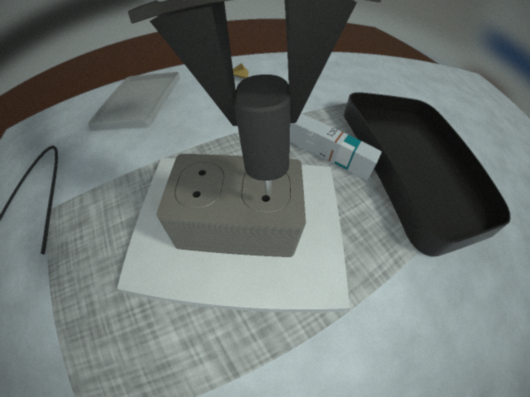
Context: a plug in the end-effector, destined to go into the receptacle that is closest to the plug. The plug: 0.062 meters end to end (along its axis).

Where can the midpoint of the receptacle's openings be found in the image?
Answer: (266, 186)
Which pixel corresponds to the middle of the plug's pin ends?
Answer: (268, 180)
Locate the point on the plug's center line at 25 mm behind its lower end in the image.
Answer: (266, 150)
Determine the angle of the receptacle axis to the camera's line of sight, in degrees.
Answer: 39°
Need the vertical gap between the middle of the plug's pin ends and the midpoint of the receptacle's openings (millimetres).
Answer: 10.8 mm
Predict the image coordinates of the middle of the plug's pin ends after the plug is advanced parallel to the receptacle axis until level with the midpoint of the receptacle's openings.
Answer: (267, 191)
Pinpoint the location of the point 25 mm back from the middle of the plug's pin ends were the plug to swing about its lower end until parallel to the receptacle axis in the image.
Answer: (271, 150)
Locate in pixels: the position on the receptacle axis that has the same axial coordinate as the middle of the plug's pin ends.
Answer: (267, 175)
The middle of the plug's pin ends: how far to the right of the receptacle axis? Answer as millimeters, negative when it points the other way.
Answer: 1.1
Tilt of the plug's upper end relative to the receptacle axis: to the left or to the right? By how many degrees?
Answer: left, 6°
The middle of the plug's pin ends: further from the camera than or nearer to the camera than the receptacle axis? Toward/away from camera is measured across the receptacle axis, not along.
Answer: nearer
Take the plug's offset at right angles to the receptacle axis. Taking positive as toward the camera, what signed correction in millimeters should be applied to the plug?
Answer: -3.9 mm
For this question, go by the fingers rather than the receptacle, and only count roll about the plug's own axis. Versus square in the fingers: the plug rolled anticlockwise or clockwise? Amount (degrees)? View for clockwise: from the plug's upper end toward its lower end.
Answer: 0°
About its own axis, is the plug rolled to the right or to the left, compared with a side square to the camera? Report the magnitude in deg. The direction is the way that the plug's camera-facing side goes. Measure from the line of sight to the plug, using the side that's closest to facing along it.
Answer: left, 3°
